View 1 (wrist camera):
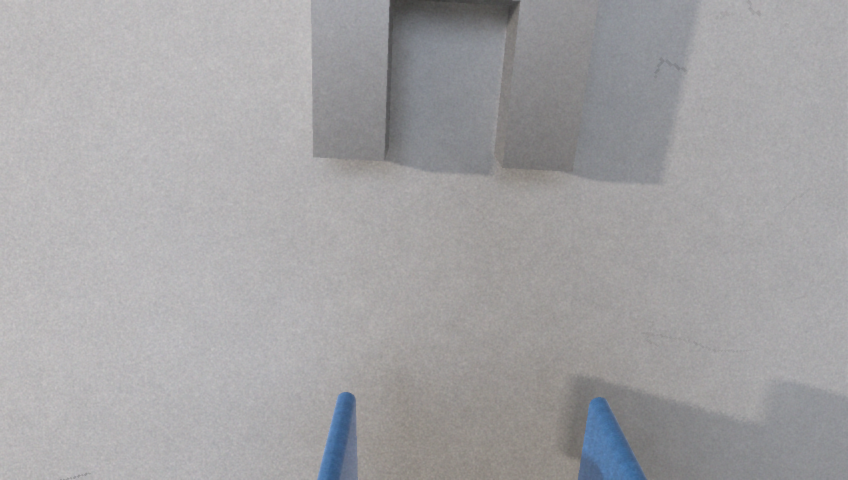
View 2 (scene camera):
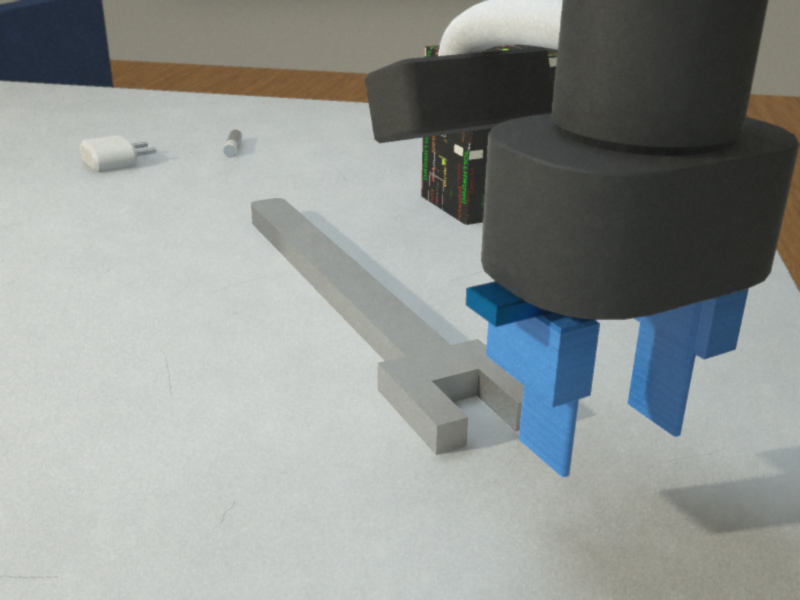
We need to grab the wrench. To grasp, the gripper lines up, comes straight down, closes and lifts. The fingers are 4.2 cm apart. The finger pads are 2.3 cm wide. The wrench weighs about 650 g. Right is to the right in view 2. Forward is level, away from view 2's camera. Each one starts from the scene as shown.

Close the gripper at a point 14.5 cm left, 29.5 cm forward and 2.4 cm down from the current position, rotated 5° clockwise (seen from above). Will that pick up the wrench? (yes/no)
no

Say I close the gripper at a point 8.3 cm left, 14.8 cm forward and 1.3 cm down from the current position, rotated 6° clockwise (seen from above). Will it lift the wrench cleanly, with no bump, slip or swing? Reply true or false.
false

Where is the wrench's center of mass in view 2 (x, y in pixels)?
[361, 299]

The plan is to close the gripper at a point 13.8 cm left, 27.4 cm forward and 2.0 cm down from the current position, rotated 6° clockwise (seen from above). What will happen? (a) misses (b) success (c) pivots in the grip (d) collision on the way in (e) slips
c

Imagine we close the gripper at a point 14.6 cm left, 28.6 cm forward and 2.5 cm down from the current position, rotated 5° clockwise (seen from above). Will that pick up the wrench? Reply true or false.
false

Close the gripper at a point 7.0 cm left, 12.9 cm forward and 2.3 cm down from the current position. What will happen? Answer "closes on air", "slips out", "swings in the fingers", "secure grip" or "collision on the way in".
secure grip

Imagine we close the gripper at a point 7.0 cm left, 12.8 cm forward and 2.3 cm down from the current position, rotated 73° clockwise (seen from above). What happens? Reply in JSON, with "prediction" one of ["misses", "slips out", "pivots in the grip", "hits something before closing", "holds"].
{"prediction": "hits something before closing"}

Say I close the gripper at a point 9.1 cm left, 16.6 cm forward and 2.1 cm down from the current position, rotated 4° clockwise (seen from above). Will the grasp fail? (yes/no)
no

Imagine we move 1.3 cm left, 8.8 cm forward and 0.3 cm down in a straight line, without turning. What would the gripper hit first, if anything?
Nothing

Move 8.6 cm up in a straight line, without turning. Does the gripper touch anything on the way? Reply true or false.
false
